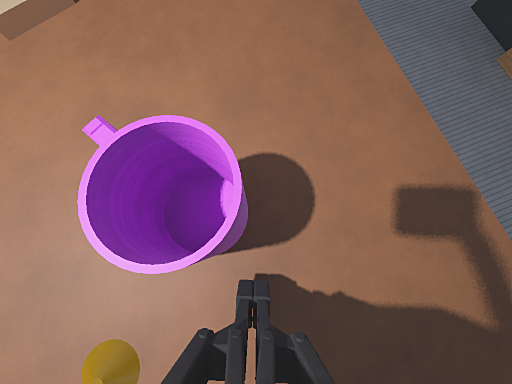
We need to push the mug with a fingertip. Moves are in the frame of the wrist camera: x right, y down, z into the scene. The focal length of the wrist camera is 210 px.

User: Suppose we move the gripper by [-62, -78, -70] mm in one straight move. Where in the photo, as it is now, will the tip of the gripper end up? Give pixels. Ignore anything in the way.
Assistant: [84, 175]

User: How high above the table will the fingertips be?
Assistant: 101 mm

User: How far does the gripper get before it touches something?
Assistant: About 34 mm
